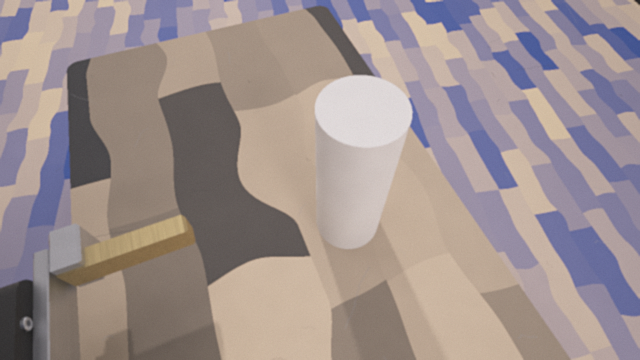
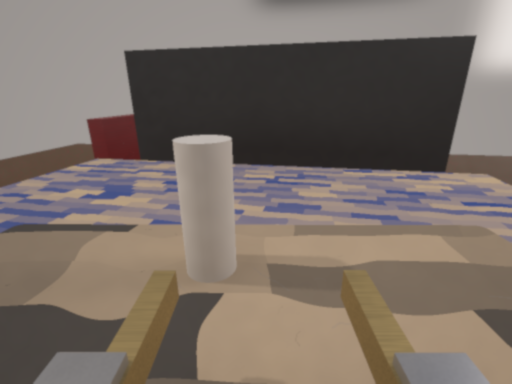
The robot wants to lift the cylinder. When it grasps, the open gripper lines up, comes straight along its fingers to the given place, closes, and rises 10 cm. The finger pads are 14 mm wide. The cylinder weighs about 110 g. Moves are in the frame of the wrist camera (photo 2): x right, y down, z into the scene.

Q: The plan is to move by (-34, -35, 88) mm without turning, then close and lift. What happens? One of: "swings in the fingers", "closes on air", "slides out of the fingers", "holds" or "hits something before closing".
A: holds

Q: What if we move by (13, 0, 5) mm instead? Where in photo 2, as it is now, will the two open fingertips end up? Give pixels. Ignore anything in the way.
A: (209, 278) and (365, 278)

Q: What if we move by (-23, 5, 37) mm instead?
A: (157, 269) and (281, 269)

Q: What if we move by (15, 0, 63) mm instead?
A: (226, 251) and (334, 251)

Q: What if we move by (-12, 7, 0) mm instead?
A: (151, 298) and (313, 298)

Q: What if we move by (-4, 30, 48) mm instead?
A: (193, 305) and (309, 305)

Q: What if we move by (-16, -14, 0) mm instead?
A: (141, 250) and (304, 250)

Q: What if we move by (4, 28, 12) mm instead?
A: (193, 331) and (341, 331)
